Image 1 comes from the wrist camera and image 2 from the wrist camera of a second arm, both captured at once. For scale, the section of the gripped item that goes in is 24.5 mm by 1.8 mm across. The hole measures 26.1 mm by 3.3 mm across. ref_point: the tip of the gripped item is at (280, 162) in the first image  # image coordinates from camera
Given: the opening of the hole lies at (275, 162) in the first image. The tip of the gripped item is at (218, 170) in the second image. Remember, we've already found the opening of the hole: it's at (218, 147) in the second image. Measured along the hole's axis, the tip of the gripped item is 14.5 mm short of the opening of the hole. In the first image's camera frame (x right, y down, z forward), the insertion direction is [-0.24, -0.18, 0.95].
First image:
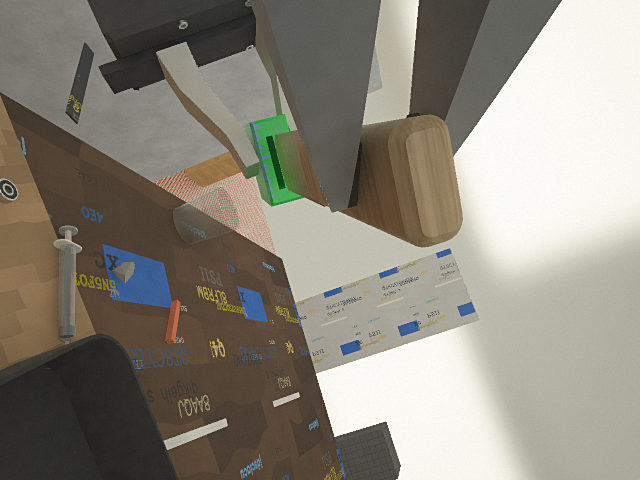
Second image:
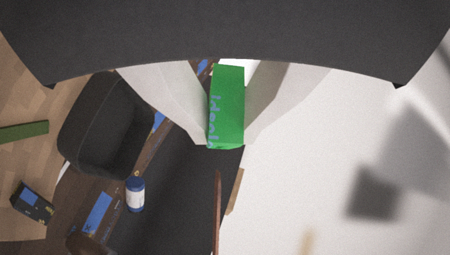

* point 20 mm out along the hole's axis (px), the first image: (282, 163)
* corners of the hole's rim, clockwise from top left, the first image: (265, 136), (272, 135), (285, 187), (279, 189)
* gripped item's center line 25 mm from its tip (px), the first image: (290, 163)
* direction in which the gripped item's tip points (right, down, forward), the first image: [-0.24, -0.18, 0.95]
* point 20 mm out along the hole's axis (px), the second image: (217, 179)
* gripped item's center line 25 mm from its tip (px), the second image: (216, 209)
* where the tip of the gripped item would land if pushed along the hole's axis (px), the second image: (219, 147)
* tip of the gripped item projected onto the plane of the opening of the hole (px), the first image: (275, 161)
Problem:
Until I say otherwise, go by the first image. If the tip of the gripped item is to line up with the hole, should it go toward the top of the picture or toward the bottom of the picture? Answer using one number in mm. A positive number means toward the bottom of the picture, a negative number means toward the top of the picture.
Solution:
0.6
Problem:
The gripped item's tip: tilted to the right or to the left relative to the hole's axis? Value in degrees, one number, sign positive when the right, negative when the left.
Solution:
0
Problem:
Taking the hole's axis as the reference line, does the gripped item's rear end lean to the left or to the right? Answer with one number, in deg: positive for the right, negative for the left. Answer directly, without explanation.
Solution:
0
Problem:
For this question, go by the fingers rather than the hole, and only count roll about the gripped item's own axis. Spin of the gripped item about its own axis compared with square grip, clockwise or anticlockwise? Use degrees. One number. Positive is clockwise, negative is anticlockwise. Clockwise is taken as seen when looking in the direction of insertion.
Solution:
0
